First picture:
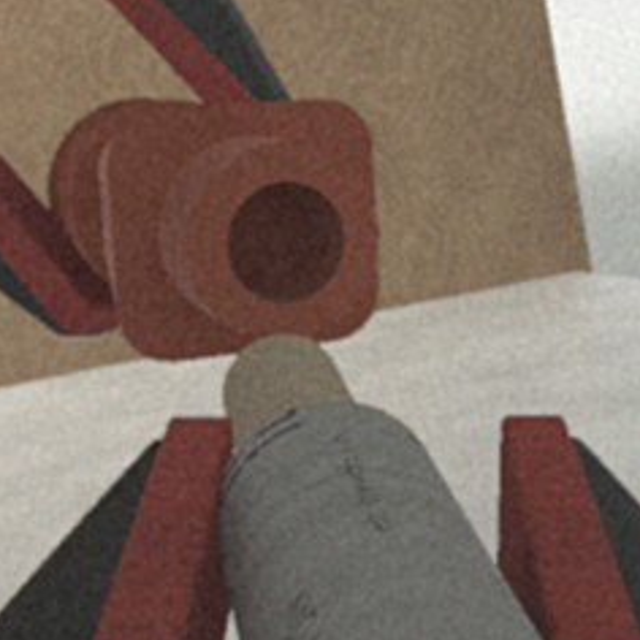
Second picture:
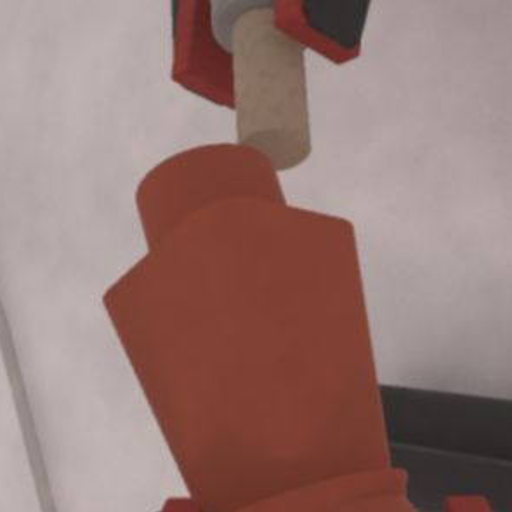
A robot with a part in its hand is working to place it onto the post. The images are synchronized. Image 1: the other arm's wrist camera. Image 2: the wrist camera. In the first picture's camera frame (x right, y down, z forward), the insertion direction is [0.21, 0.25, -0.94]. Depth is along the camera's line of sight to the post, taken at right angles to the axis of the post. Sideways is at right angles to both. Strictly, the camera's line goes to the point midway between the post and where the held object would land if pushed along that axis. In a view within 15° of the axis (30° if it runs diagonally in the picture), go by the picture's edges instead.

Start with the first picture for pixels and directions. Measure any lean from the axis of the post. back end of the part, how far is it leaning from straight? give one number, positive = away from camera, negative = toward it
+4.9°

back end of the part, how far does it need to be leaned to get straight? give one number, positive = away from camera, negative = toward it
-4.9°

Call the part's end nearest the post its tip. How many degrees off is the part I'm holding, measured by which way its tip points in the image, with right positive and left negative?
12.1°

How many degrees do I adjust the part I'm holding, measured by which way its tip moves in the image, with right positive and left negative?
-12.1°

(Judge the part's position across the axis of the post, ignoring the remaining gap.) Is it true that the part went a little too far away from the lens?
No

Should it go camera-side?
No.
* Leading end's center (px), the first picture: (286, 242)
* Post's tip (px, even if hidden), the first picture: (280, 387)
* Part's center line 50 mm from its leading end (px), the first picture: (172, 201)
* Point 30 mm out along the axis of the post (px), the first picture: (241, 289)
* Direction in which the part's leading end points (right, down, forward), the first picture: [0.36, 0.09, -0.93]
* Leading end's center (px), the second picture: (206, 185)
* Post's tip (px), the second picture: (274, 154)
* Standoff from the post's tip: 9 mm
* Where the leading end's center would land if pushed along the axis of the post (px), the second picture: (204, 132)
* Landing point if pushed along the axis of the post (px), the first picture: (301, 268)
